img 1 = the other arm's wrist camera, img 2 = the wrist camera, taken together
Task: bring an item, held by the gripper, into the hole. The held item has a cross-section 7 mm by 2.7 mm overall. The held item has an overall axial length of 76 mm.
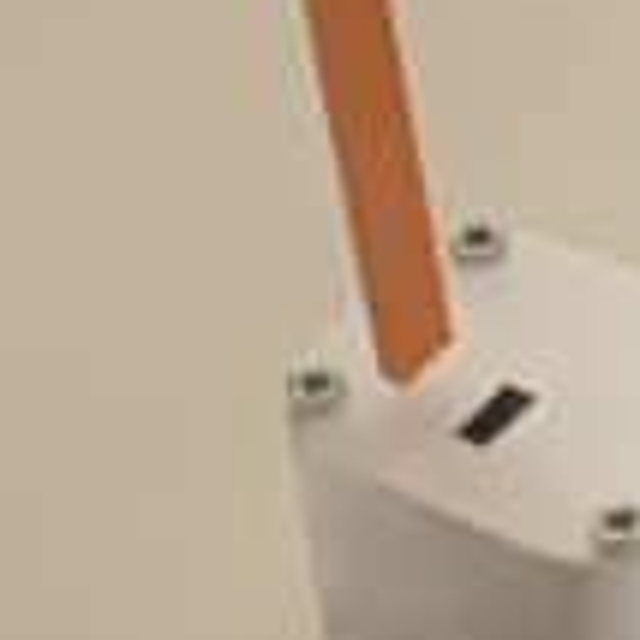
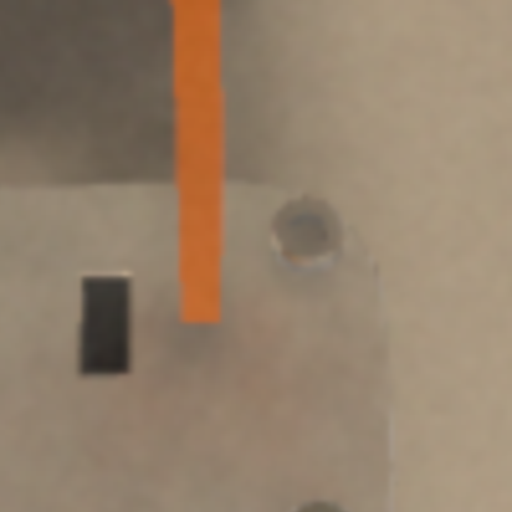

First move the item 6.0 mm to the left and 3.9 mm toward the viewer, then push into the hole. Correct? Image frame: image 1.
Not yet. That move goes the wrong way. Swing the item's top 2 degrees to the right, pivoting on its bottom. Move the item 6.0 mm to the right and 3.9 mm toward the viewer. Then guide it straight in.
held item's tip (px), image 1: (417, 362)
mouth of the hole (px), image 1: (495, 415)
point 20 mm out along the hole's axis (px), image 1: (471, 238)
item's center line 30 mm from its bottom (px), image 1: (364, 93)
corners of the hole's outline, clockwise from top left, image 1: (451, 433), (506, 382), (538, 396), (484, 448)
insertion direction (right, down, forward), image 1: [0.14, 0.82, 0.56]
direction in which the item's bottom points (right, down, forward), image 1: [0.17, 0.81, 0.57]
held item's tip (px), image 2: (201, 280)
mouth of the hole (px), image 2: (104, 323)
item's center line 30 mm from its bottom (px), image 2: (198, 41)
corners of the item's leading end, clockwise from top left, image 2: (183, 237), (221, 237), (220, 324), (181, 324)
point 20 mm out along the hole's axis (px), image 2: (87, 186)
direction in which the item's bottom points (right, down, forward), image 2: [-0.03, 0.57, 0.82]
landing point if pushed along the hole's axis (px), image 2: (203, 305)
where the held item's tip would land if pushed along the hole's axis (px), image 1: (422, 394)
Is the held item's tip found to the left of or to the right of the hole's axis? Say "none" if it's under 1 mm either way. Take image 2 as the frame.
right
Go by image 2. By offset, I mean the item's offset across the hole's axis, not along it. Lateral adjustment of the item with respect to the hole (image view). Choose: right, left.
Left
